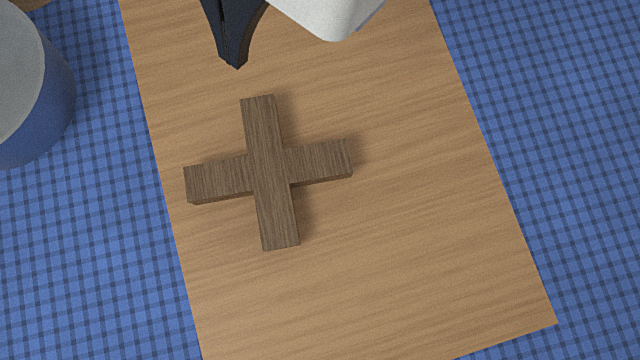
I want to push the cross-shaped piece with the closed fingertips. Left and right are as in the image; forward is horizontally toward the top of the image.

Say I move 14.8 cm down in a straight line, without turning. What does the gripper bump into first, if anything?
The cross-shaped piece
